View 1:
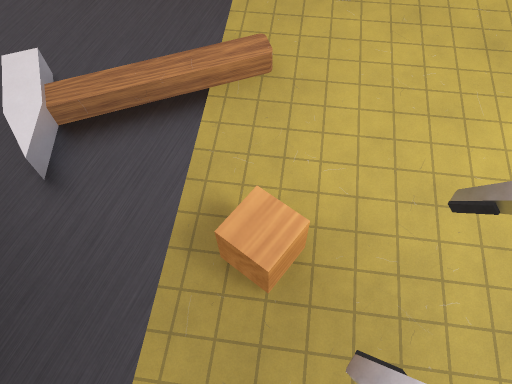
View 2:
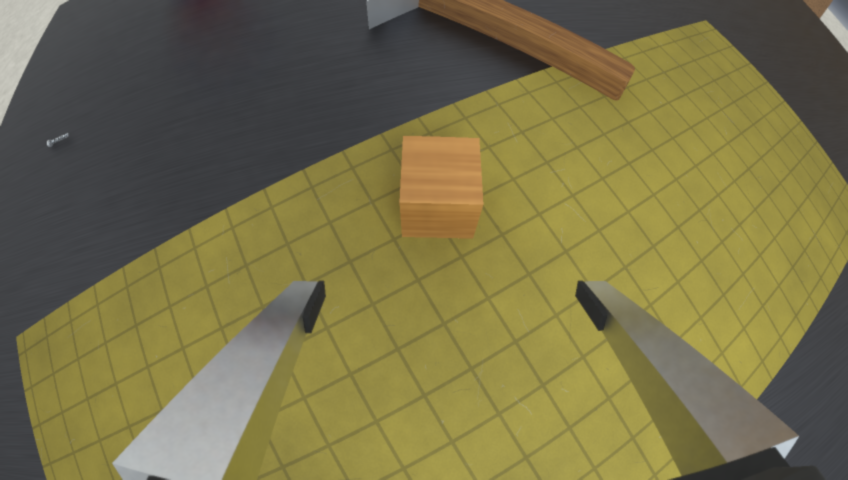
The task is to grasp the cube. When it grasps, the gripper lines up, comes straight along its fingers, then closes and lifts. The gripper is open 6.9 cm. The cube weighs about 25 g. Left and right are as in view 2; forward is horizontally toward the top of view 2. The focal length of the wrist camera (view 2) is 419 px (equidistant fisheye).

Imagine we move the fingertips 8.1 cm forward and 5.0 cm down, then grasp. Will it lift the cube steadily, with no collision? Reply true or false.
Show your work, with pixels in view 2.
Open fingertips: (364, 151) and (513, 153)
Their height above the table: 3.0 cm
Way in: clear.
The fingers overlap it by 0.9 cm from their tips.
Width at the pads: 3.4 cm
Once gripped, the pads press on it head-on.
Weight: about 25 g
Center of mass: (439, 188)
The pads can hold that.
Answer: true

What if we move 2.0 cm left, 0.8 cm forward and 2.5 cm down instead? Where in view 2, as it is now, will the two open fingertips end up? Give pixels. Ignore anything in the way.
(285, 285) and (490, 287)

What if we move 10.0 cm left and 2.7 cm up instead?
(12, 244) and (176, 247)

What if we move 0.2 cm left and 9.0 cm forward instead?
(348, 55) and (528, 59)

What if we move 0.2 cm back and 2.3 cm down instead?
(339, 316) and (552, 315)

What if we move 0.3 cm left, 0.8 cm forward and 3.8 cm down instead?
(339, 298) and (529, 298)

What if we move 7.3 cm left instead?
(114, 277) and (311, 286)

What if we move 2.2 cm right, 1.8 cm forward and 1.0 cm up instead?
(406, 212) and (645, 217)
